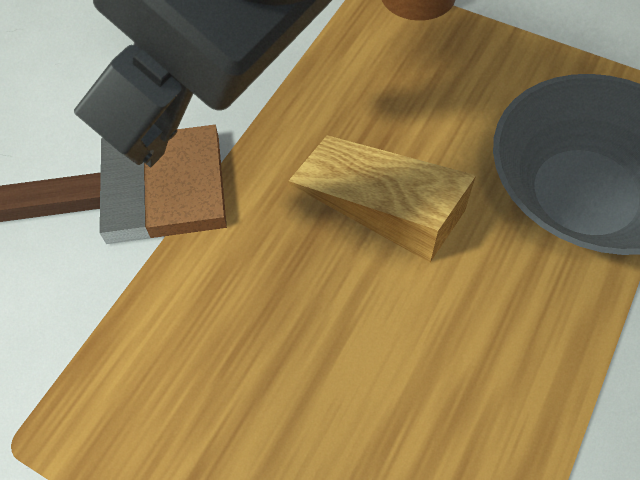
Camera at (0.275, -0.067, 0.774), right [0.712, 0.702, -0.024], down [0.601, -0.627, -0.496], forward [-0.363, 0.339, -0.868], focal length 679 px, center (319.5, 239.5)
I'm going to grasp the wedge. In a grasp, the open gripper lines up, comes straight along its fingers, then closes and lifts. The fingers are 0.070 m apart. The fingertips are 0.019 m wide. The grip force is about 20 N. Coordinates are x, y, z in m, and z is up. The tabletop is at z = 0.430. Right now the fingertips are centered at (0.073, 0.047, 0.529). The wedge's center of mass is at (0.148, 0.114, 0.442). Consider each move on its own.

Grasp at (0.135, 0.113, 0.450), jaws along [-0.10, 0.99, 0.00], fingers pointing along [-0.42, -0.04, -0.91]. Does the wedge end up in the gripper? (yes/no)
yes

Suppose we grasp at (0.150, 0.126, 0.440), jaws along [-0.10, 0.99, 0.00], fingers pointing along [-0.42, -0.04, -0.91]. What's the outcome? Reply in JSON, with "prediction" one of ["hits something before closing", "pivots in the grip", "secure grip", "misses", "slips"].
{"prediction": "hits something before closing"}

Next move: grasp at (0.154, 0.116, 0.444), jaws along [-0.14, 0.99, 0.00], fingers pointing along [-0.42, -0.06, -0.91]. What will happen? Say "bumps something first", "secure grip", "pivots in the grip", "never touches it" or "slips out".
secure grip

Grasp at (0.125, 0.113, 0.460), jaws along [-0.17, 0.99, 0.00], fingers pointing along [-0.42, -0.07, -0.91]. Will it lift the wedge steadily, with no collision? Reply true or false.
false

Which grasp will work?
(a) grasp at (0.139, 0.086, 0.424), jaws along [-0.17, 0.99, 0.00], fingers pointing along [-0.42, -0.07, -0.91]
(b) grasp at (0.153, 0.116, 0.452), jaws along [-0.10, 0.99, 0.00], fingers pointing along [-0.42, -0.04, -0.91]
(b)

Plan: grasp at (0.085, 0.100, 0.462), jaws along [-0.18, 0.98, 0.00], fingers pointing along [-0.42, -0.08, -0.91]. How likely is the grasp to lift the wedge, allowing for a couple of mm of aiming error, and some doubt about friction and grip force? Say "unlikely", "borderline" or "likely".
unlikely
